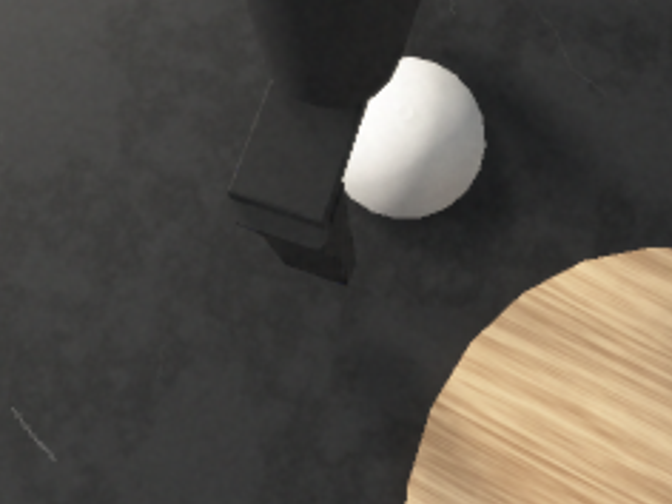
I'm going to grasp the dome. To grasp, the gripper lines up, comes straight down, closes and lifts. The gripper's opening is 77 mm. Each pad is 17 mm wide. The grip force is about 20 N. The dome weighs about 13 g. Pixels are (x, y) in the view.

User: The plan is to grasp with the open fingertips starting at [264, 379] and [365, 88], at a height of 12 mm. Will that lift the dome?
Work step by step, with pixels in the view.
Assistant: Way in: a finger hits the dome at [392, 85].
Answer: No
